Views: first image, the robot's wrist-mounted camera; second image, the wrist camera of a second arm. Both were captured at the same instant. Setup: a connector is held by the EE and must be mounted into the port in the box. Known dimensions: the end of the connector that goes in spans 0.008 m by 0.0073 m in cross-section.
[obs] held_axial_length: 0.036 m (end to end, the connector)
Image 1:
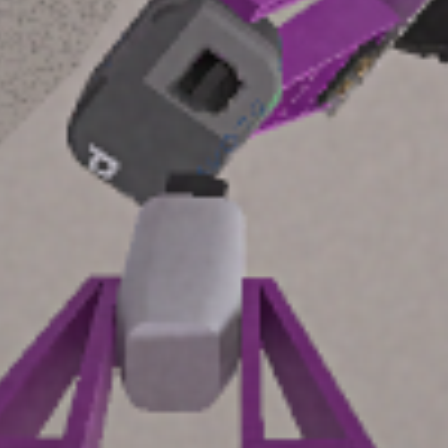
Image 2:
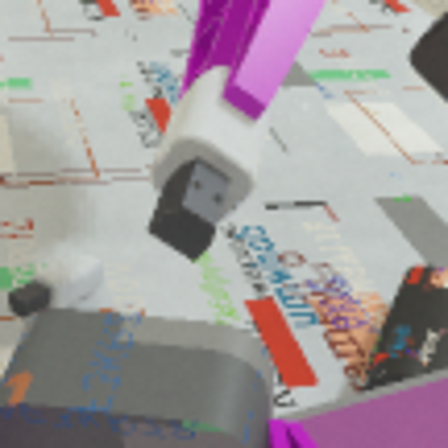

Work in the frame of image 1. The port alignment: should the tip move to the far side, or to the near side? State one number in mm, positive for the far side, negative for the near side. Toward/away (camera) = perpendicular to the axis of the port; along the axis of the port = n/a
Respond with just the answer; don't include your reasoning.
-7.5

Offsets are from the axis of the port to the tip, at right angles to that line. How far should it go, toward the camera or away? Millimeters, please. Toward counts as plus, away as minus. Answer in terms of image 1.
+7.5 mm

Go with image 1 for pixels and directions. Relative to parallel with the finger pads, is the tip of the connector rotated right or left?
right

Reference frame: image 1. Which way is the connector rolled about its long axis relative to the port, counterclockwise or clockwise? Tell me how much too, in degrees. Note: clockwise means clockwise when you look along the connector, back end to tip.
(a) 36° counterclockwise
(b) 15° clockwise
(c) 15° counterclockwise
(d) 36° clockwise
a

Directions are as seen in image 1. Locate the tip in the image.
x=197, y=200

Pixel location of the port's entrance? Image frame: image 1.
x=209, y=84

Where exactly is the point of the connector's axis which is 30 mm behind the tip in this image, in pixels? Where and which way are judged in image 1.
x=177, y=333

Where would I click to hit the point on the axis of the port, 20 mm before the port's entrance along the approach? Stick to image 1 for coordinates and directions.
x=200, y=141

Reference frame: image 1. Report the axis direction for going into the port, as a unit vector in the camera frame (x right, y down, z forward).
[-0.03, -0.28, 0.96]

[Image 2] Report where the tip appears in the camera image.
x=184, y=233

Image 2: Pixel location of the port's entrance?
x=202, y=373

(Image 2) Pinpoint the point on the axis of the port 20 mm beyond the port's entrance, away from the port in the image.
x=229, y=267

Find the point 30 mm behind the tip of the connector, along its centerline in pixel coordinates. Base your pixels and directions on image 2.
x=222, y=115

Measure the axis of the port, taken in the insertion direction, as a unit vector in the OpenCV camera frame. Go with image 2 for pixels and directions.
[-0.15, 0.58, -0.80]

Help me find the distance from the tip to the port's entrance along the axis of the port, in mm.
21.1 mm

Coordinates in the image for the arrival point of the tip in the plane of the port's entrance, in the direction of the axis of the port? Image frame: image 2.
x=149, y=342

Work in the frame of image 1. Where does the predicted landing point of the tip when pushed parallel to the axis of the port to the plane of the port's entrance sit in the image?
x=208, y=134

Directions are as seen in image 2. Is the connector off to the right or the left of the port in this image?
The left

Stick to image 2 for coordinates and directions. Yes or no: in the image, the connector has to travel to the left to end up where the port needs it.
No

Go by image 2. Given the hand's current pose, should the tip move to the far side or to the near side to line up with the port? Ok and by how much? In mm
far side, 2.8 mm

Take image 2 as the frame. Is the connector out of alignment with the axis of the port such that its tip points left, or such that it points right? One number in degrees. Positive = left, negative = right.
0
